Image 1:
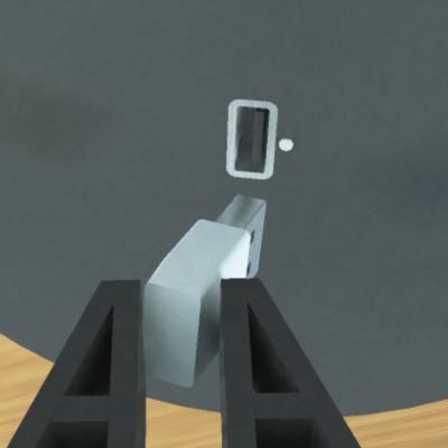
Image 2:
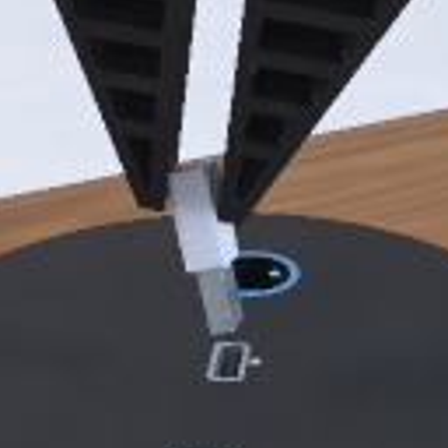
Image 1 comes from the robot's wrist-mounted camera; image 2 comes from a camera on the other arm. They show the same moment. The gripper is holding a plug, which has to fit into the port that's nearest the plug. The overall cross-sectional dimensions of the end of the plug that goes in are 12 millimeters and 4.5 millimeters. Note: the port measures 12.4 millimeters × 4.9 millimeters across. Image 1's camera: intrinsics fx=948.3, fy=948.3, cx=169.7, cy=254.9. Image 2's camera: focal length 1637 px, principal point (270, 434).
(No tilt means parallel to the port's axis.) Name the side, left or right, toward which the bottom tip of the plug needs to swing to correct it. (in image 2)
left
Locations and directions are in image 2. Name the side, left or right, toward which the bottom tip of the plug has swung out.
right
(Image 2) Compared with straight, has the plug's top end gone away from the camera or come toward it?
Away
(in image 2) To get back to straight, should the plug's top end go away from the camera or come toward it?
Toward
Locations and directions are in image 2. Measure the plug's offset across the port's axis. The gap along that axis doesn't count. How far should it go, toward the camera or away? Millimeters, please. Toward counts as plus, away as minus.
-8 mm
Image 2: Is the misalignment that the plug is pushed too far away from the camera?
No
